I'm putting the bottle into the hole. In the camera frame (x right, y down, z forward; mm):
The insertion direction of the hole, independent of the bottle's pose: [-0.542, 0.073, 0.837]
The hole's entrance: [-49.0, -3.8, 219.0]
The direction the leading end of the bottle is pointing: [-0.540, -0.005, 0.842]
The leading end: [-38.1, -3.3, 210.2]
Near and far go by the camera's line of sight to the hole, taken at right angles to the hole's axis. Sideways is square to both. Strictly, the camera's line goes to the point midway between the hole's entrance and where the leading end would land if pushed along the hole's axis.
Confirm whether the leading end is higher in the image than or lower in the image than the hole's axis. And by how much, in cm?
lower, 0.2 cm

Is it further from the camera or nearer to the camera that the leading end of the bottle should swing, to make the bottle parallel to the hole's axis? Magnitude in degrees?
nearer, 1°

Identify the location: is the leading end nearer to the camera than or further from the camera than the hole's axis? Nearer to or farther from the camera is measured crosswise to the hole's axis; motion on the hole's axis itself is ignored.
further

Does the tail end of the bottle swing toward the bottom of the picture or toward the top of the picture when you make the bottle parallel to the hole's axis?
up
